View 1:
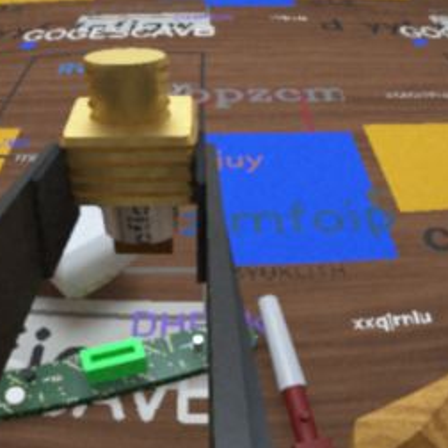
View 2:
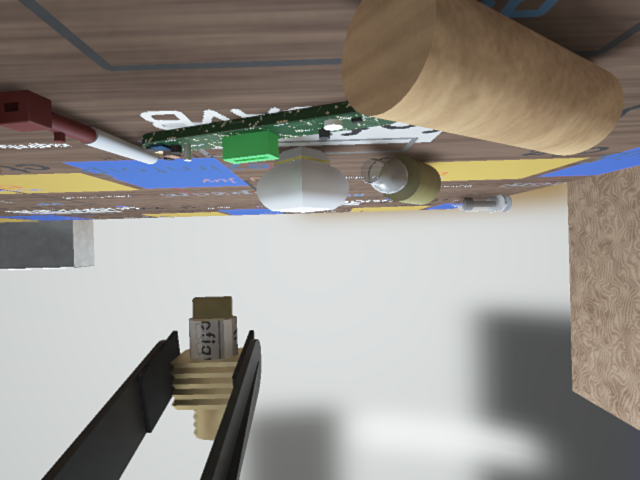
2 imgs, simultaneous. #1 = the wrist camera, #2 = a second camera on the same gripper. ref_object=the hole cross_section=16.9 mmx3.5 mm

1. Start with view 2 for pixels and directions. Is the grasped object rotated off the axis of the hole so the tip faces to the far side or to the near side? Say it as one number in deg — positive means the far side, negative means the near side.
0
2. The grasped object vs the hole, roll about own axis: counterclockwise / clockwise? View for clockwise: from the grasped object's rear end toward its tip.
clockwise
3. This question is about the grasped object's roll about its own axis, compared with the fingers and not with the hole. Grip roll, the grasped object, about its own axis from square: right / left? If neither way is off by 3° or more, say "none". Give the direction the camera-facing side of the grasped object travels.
none
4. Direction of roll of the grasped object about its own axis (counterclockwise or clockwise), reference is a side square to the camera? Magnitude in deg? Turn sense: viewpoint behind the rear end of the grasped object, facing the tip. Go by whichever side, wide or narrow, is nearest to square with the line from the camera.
17° counterclockwise
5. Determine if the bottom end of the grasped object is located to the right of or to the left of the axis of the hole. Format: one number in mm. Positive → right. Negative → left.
-18.2
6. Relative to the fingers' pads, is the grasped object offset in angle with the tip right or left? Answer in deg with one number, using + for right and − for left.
-1
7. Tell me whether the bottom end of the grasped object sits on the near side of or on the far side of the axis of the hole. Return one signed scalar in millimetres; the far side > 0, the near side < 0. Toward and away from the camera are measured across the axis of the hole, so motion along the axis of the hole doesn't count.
-1.0
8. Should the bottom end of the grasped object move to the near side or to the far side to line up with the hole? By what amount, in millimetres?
1.0 mm to the far side
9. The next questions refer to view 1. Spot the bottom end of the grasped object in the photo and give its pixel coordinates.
(144, 250)
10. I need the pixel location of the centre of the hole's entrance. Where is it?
(112, 353)
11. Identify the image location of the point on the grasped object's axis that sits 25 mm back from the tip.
(136, 180)
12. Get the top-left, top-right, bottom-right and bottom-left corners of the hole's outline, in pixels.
(89, 355), (133, 345), (135, 352), (91, 362)
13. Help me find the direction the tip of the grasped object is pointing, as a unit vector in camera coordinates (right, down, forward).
[0.02, 0.86, 0.51]
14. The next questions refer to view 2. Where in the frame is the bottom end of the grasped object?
(212, 297)
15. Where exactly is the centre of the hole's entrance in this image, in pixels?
(250, 159)
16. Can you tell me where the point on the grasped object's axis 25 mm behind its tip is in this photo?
(214, 354)
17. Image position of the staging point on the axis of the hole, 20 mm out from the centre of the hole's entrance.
(252, 204)
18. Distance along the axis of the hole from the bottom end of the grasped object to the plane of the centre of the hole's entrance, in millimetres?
59.9 mm
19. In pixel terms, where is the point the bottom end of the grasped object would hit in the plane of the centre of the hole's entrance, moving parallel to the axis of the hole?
(208, 157)
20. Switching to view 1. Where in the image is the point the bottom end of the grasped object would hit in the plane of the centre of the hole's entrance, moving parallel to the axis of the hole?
(159, 366)
